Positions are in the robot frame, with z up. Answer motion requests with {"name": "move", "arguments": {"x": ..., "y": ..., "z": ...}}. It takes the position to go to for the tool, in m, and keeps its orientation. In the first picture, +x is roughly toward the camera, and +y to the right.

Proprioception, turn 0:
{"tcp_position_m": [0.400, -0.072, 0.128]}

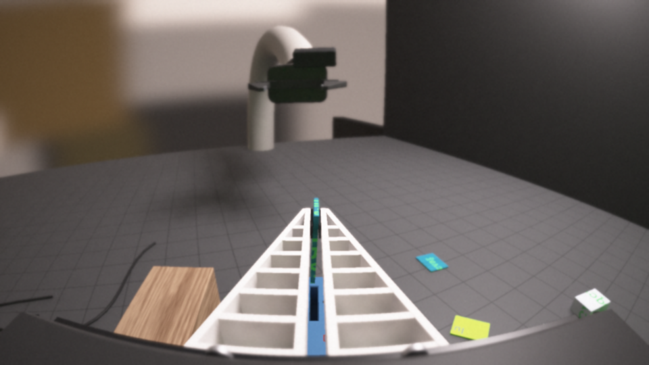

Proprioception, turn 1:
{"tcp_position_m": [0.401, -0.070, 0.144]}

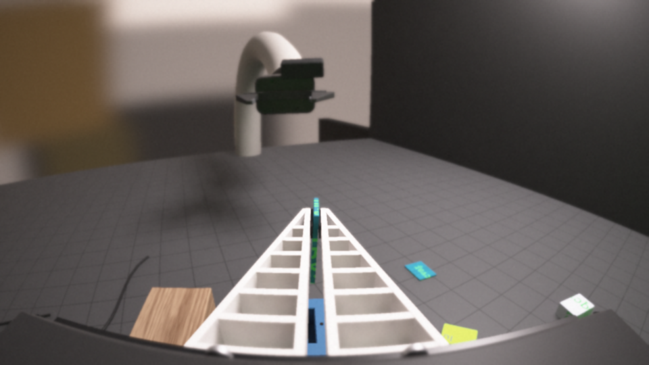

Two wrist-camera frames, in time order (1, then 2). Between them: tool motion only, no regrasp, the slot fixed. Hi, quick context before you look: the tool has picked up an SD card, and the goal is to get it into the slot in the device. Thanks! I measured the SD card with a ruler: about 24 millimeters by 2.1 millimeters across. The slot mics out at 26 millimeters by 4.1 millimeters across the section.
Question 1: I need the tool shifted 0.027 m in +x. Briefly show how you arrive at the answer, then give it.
Now at [0.401, -0.070, 0.144]
Move by [0.027, 0.000, 0.000]
x: 0.401 + 0.027 = 0.428
y: -0.070 + 0.000 = -0.070
z: 0.144 + 0.000 = 0.144
Answer: {"name": "move", "arguments": {"x": 0.428, "y": -0.070, "z": 0.144}}
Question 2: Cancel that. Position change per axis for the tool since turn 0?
[0.001, 0.002, 0.016]
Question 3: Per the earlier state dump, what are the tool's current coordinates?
[0.401, -0.070, 0.144]
